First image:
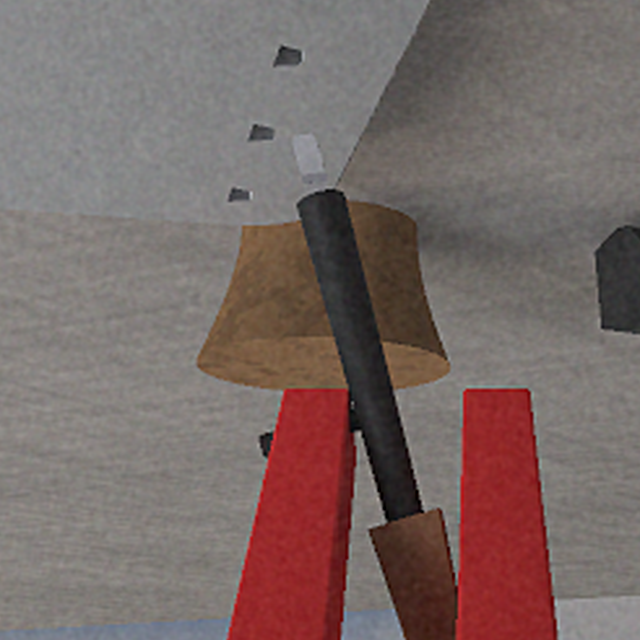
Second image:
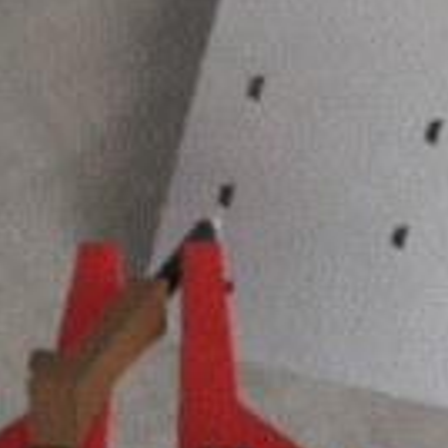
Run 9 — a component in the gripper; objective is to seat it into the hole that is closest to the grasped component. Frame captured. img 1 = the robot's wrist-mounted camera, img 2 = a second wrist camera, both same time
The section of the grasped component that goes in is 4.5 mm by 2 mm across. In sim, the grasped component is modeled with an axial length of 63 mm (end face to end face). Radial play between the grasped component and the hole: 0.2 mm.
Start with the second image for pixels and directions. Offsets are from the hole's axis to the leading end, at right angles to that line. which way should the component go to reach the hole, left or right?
right
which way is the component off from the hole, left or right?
left
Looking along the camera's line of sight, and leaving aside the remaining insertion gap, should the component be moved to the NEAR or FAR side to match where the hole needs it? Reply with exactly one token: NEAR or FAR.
NEAR
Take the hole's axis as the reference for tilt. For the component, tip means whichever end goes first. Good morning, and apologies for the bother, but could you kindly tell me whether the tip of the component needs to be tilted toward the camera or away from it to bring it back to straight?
Toward
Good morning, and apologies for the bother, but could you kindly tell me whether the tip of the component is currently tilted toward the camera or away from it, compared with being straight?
Away
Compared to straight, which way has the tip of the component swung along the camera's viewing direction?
Away from the camera
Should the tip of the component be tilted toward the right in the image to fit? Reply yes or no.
no
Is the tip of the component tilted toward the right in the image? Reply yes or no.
yes
